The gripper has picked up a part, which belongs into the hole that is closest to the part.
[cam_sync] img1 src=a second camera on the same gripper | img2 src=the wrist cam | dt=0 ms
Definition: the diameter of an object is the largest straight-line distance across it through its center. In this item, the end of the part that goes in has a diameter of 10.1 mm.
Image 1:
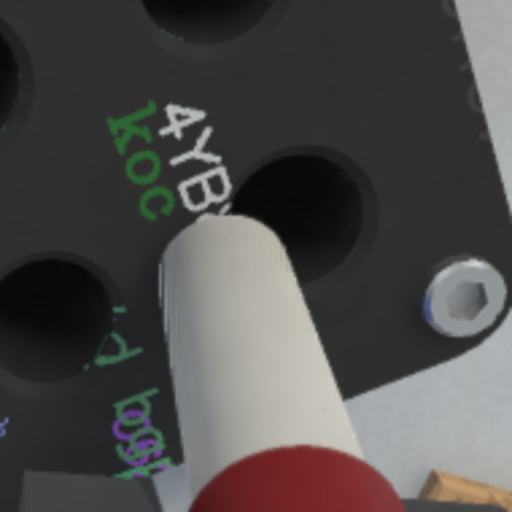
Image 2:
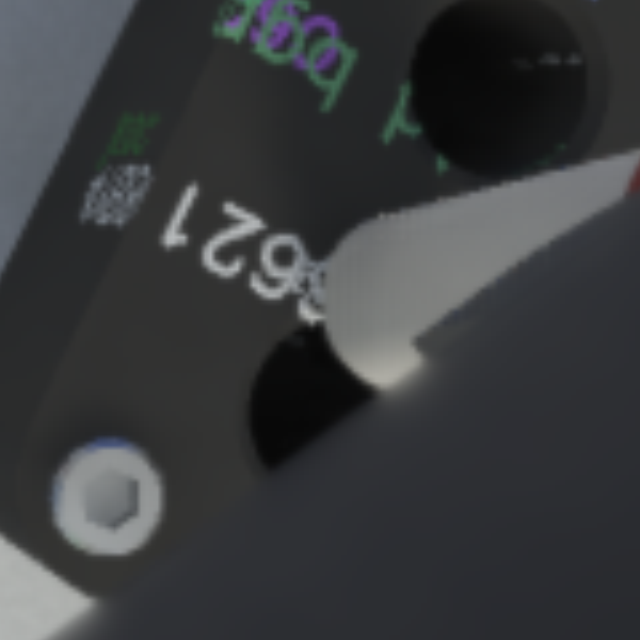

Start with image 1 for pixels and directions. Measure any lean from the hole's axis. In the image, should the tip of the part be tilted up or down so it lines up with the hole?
down
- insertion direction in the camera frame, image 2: [-0.19, -0.04, 0.98]
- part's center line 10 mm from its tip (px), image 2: (471, 291)

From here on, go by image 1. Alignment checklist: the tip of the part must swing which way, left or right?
left
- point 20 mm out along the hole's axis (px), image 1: (377, 310)
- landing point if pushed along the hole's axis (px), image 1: (216, 264)
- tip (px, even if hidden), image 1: (221, 271)
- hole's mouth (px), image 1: (297, 225)
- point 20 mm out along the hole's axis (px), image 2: (471, 452)

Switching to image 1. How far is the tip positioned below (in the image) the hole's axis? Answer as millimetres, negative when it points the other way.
3.2

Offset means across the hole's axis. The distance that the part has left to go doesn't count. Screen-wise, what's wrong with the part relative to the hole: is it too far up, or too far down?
It's too far down on the screen.
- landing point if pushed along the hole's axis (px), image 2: (389, 301)
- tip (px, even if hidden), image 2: (400, 303)
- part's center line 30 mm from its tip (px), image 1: (270, 456)
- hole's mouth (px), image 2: (345, 413)
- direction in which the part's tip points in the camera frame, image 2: [-0.23, 0.09, 0.97]

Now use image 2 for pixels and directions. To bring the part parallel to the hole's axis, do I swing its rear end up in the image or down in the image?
down
